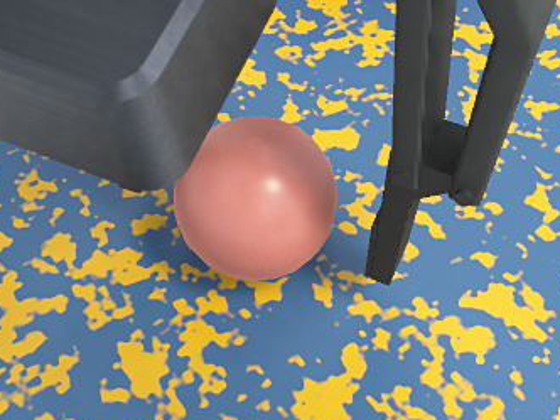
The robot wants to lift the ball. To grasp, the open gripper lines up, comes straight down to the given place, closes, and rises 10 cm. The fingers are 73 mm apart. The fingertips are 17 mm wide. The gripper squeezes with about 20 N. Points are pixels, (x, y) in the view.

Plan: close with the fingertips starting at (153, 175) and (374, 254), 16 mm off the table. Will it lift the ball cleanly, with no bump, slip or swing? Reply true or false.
true
